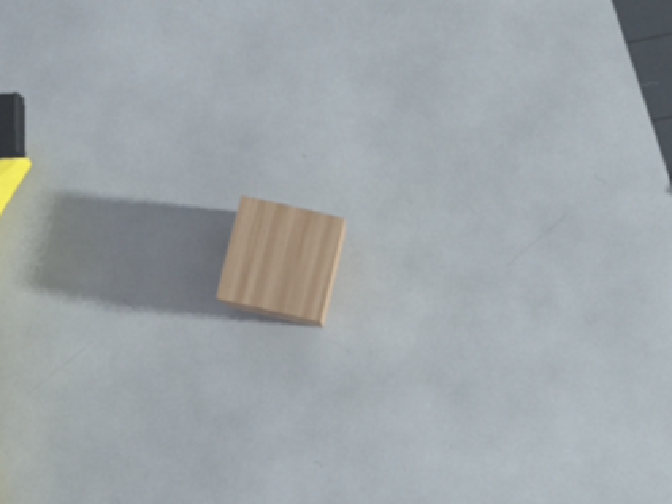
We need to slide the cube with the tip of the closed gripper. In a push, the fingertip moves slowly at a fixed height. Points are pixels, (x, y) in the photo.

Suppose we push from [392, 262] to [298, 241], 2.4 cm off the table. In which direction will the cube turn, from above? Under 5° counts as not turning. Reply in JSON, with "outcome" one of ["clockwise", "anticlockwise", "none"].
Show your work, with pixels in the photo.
In the photo, it goes mostly left.
The center of mass is at [283, 264].
The push's line passes above the center of mass.
Pushing left, above the center of mass, turns it counterclockwise.
Answer: {"outcome": "anticlockwise"}
